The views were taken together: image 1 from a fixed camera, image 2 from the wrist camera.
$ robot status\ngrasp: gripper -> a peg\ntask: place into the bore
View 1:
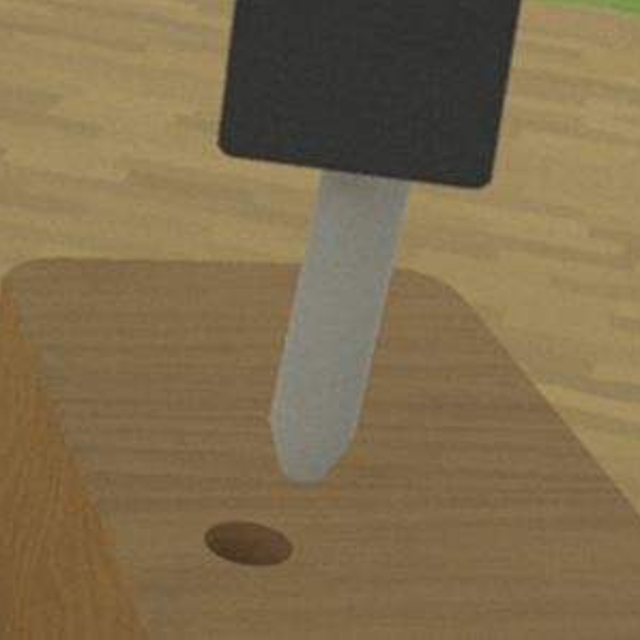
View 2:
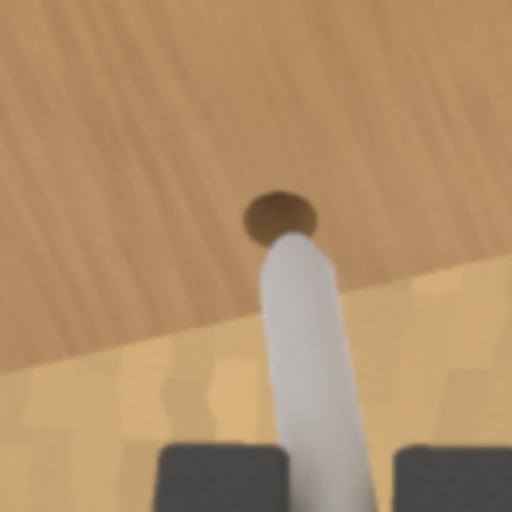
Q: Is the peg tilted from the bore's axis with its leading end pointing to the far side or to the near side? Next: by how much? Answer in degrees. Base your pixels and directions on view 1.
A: 6° to the far side

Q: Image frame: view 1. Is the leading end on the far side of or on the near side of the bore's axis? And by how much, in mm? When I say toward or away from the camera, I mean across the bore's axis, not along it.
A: 1.1 mm to the near side

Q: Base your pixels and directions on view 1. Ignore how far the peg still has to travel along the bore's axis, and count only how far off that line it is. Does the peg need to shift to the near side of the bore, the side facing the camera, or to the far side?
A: far

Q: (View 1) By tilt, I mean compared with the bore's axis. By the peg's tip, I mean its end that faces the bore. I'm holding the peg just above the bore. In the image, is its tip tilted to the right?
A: No
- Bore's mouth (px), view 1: (248, 543)
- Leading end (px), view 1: (302, 468)
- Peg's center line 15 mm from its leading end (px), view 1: (337, 307)
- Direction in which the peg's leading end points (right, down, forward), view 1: [-0.16, 0.90, 0.41]
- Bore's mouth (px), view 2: (280, 221)
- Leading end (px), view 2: (292, 249)
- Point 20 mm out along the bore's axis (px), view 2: (277, 369)
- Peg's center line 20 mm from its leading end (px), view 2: (316, 402)
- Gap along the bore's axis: 8.0 mm
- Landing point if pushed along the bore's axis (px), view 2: (292, 194)
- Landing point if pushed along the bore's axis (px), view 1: (288, 556)

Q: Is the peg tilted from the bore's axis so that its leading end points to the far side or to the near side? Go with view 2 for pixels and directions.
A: Far side

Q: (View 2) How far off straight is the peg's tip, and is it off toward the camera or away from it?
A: 2°, away from the camera

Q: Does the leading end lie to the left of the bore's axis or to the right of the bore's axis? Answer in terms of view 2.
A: Right

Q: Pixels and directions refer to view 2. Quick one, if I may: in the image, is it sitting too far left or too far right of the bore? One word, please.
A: right
